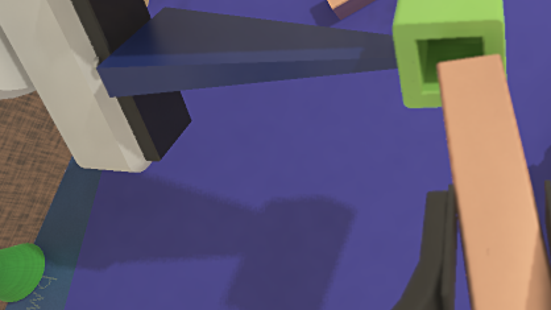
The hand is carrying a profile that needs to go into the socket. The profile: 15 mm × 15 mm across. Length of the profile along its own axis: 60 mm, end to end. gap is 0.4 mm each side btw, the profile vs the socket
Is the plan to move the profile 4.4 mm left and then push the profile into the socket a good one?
No. Tilt the profile's back end 9 deg left and 16 deg toward the camera, pivoting on its tip. Then make that move, and push it straight in.
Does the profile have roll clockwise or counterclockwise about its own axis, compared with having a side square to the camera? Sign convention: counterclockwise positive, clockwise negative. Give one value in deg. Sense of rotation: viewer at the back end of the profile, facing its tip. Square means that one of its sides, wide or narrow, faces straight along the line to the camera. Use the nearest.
-4
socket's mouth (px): (451, 65)
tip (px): (469, 77)
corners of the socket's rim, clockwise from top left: (416, 40), (482, 37), (485, 89), (422, 92)
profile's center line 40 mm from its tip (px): (501, 249)
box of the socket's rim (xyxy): [416, 37, 485, 92]
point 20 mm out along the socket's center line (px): (449, 123)
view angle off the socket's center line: 38 deg
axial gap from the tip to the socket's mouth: 4.1 mm
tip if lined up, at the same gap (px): (451, 76)
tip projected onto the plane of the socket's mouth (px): (469, 66)
